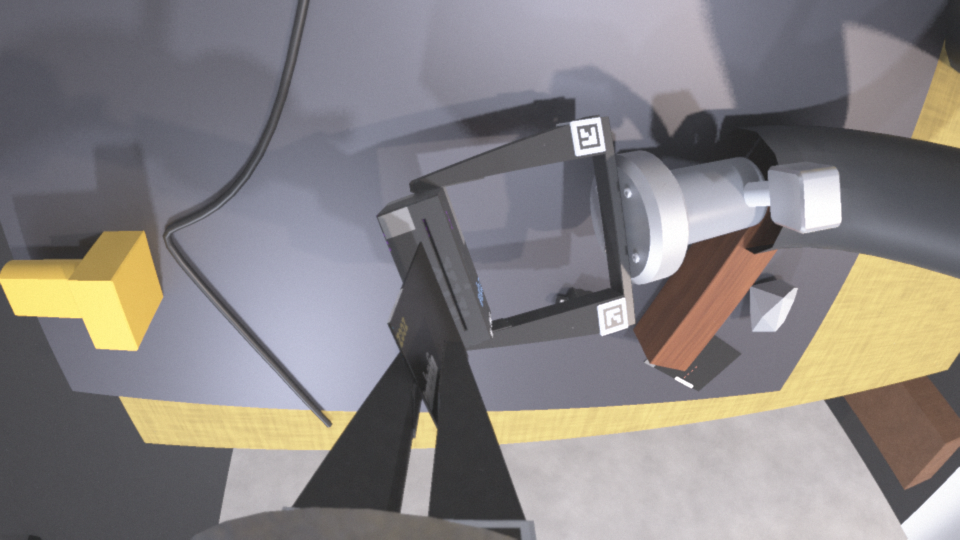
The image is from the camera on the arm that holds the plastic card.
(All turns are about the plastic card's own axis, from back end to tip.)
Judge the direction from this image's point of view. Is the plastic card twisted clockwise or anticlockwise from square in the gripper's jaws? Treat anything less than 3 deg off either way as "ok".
anticlockwise
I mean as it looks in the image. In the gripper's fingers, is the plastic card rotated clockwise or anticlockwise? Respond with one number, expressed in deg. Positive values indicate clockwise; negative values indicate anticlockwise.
-22.1
